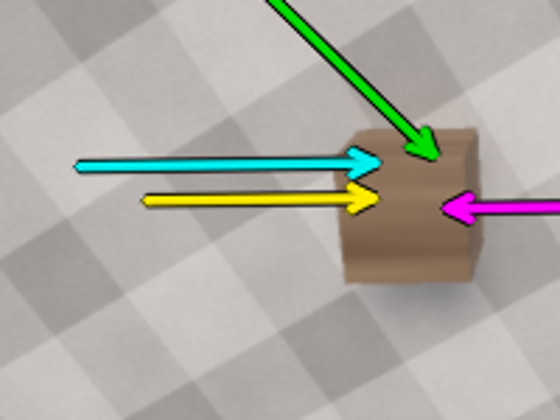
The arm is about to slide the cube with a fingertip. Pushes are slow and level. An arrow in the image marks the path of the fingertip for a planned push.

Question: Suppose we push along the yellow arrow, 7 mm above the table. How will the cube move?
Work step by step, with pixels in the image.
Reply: The push goes from (147, 200) to (373, 198).
In the image, it goes mostly right.
The center of mass is at (412, 203). Projected to the push's height, it's at (416, 197).
The push's line passes through the center of mass.
Pushing right, through the center of mass, slides it with almost no turn.
Answer: It slides along with almost no turn.
